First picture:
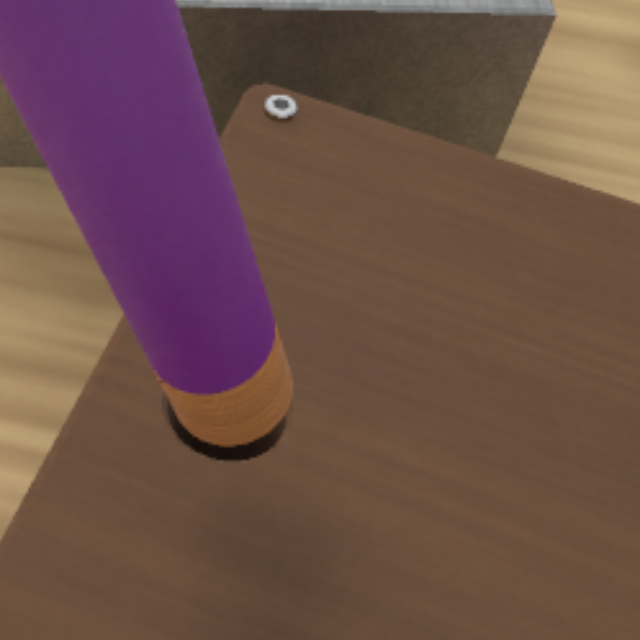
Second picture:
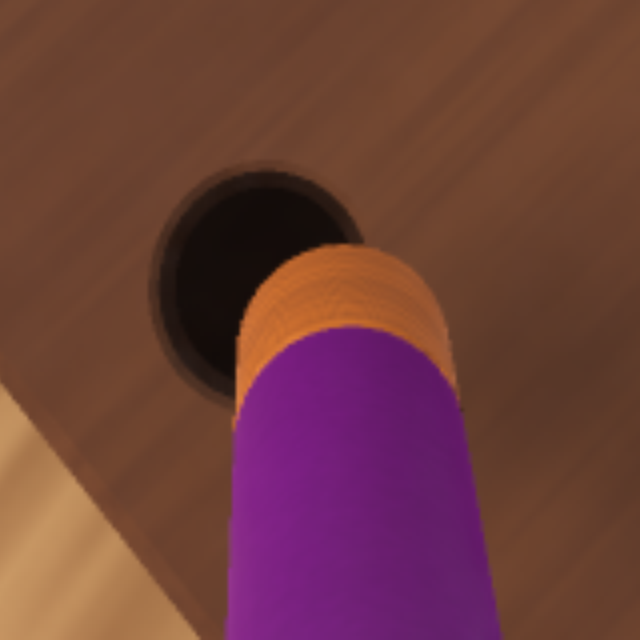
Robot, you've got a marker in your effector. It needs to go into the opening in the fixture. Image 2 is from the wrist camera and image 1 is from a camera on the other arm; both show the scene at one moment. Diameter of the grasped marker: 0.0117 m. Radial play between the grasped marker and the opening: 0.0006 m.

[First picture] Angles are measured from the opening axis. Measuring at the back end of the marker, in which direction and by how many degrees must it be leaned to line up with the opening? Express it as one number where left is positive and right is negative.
-15.6°

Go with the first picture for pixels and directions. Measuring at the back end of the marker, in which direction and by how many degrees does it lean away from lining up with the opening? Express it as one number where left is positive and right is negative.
+15.6°

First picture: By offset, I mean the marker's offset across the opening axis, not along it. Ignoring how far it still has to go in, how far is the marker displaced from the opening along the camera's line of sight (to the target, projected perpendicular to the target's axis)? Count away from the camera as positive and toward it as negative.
-5.3 mm

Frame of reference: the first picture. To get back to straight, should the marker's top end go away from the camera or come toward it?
Away
